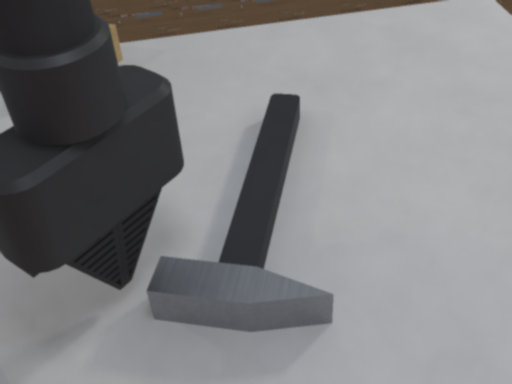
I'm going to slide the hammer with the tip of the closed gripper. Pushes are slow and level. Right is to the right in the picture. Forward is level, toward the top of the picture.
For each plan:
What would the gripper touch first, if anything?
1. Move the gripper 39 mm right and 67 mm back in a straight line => The hammer
